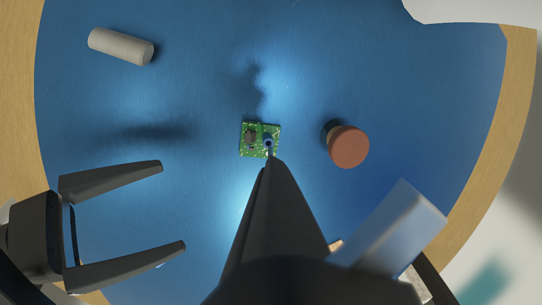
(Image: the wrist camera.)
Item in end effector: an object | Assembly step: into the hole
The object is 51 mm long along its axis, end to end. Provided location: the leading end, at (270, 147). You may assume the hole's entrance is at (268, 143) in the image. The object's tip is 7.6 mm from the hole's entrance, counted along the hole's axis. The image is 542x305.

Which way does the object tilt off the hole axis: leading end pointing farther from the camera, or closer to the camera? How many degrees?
3.9° farther
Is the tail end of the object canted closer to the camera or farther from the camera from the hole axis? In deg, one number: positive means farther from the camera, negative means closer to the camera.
-3.9
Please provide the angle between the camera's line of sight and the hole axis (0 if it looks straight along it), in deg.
21.8
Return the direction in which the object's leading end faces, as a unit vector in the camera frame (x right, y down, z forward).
[0.00, -0.37, 0.93]
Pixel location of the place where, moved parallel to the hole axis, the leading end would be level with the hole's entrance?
(269, 144)
